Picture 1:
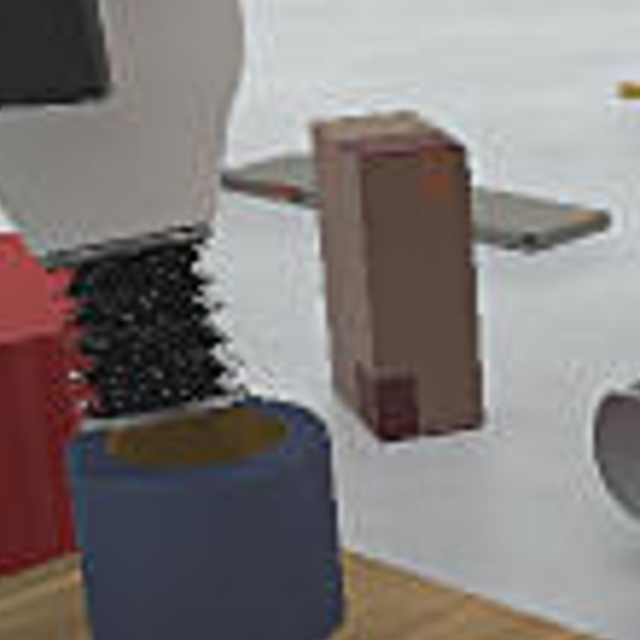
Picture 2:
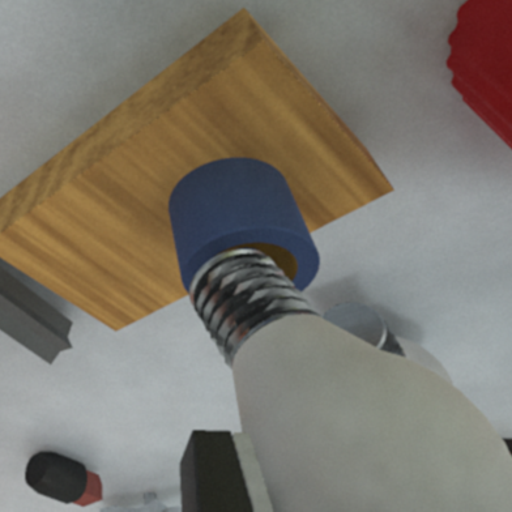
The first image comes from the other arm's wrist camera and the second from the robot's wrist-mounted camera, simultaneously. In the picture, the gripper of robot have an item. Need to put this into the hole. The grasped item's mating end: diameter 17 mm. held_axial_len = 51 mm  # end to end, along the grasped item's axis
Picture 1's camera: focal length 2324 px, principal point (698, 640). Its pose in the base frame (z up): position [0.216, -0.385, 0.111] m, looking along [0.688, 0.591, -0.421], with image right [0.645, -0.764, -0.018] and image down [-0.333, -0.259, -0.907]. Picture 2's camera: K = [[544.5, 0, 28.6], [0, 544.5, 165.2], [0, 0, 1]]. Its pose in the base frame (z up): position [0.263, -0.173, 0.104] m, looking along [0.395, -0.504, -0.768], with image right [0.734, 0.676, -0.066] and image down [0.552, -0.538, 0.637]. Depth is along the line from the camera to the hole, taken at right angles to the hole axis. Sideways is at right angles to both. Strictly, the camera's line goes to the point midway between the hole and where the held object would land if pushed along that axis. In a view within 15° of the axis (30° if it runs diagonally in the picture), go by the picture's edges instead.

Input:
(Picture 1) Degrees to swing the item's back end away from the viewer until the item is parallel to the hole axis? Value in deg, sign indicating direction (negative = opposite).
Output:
-16

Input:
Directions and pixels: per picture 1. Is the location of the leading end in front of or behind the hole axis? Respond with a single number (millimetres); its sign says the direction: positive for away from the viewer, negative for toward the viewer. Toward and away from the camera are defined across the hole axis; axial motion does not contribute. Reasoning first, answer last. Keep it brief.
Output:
Picture 1: leading end at (167, 418), hole at (197, 436)
Picture 2: leading end at (229, 281), hole at (249, 273)
Let g be the gap along the axis, d the offset away from picture 1's camera, and s the offset to the right in picture 1
s ≈ -2.7 mm
In picture 1 it looks 1.9 mm out along the axis: 0.94 g + 0.33 d = 1.9
In picture 2 it looks -3.7 mm across the axis (right is positive): 0.97 d - 0.23 s = -3.7
Solving: g = 3.6 mm, d = -4.5 mm
So: -4.5

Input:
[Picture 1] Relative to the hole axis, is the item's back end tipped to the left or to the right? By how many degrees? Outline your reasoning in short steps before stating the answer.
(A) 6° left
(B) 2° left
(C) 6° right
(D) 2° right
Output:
Leading end at (167, 418)
20 mm back along its center line: (117, 208)
If it were straight, that would be at (142, 211)
The difference has a component of 24.4 px to the left
At about 11.12 px/mm, that's 24.4 / 11.12 = 2.2 mm
Its back end leans asin(2.2 / 20) = 6° that way, so its leading end points to the right
So: A
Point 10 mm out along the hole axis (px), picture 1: (186, 337)
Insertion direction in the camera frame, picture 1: [0.02, 0.91, 0.42]
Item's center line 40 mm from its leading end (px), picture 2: (390, 501)
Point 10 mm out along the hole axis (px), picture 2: (263, 317)
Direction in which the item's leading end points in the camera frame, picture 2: [-0.18, -0.50, 0.85]
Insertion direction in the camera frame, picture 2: [0.07, -0.64, 0.77]
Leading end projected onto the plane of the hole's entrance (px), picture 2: (225, 266)
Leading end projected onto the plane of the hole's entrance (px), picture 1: (171, 454)

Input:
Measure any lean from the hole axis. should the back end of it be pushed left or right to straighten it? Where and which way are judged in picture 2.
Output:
left

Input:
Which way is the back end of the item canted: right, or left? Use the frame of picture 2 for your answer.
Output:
It's canted right.
